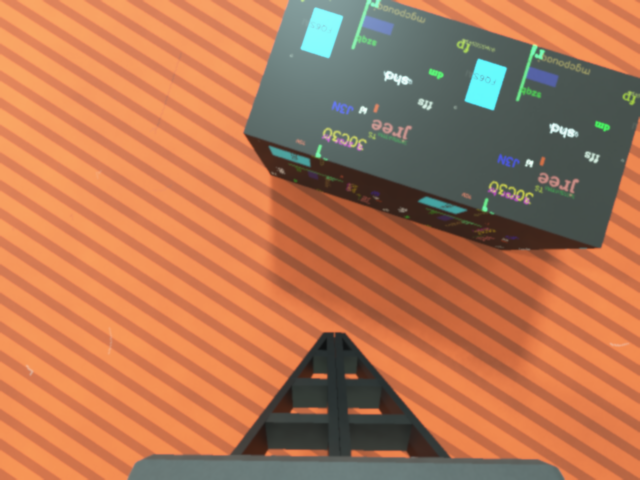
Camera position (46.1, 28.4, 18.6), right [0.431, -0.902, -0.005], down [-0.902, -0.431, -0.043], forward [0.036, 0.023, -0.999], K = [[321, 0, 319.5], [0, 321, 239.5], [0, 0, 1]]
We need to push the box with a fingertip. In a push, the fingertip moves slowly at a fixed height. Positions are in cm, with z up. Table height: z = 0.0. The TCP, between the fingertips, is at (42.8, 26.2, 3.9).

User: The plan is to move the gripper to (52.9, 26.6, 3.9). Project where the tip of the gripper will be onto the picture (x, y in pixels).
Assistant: (419, 137)

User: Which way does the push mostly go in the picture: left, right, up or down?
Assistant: up

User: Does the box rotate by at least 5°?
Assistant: No

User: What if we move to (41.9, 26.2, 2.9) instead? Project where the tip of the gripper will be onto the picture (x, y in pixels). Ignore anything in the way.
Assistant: (325, 350)

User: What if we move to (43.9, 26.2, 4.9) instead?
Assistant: (345, 322)

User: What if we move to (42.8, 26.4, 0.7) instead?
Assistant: (328, 322)

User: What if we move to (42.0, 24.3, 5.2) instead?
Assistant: (368, 385)

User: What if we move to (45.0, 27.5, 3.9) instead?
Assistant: (328, 283)
